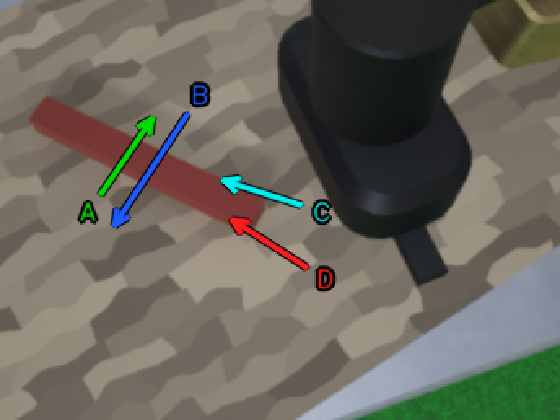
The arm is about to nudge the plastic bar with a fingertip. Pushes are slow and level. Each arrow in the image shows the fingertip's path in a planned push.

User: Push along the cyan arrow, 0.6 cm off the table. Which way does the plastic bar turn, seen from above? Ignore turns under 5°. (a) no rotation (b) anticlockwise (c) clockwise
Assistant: a
